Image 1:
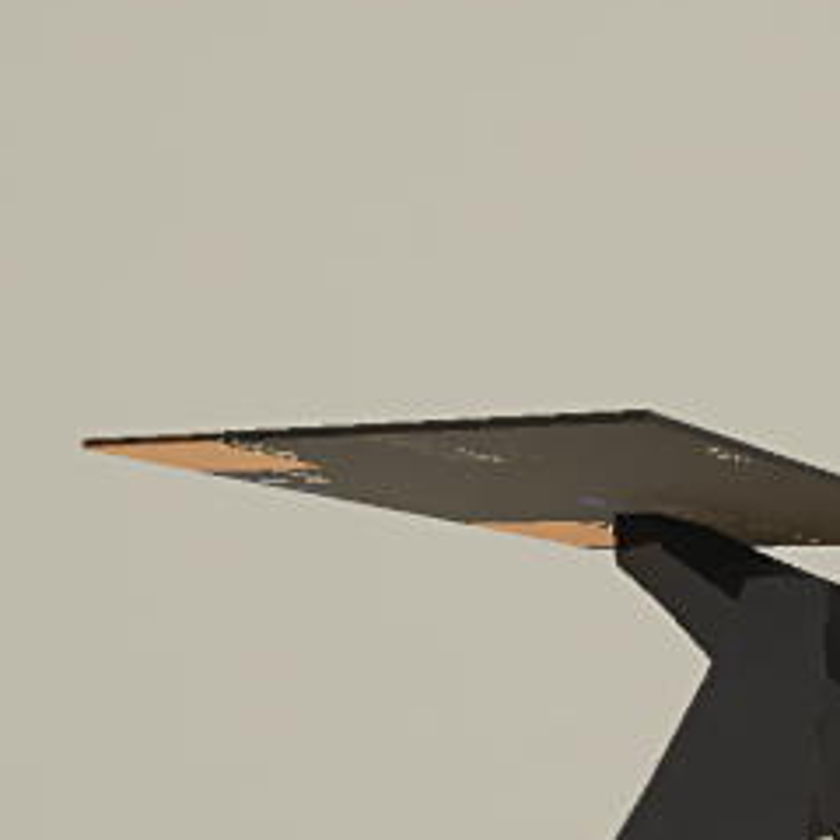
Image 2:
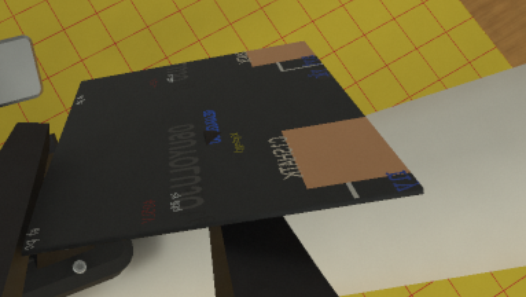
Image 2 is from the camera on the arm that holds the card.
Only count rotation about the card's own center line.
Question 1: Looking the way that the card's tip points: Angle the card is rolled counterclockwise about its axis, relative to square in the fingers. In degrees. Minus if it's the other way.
14
